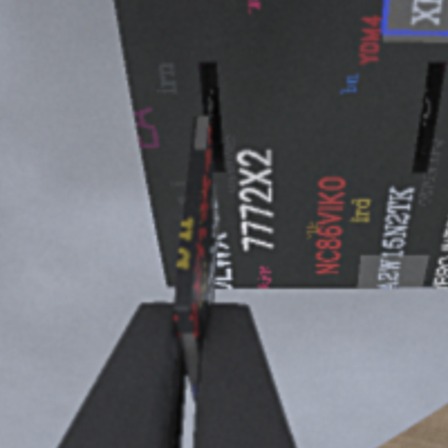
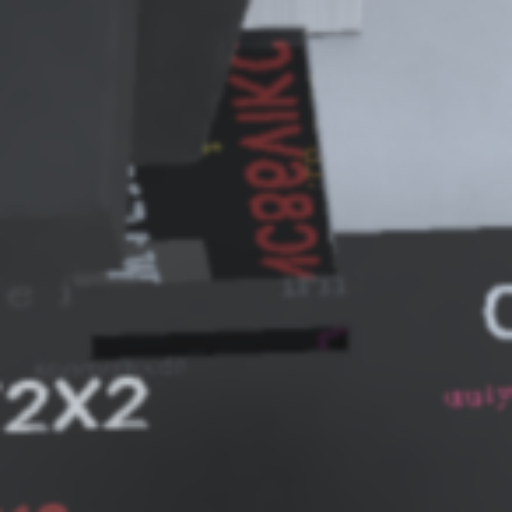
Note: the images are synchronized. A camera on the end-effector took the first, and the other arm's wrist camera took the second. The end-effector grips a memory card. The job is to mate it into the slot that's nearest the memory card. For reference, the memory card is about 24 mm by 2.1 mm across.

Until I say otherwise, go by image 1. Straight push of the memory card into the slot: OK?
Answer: Yes. It's lined up and straight, so slide it straight in.
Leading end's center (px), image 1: (207, 173)
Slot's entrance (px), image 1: (212, 120)
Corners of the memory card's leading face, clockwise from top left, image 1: (194, 115), (209, 115), (219, 223), (206, 223)
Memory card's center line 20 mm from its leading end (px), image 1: (198, 283)
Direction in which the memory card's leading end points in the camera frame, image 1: [0.00, -0.74, 0.67]
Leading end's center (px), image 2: (206, 272)
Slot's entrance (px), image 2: (219, 343)
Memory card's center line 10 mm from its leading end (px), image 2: (192, 206)
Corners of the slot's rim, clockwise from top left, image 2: (91, 335), (348, 326), (348, 350), (90, 360)
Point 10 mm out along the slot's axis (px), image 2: (206, 282)
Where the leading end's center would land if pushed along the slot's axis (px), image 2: (221, 343)
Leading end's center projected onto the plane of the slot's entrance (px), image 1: (212, 119)
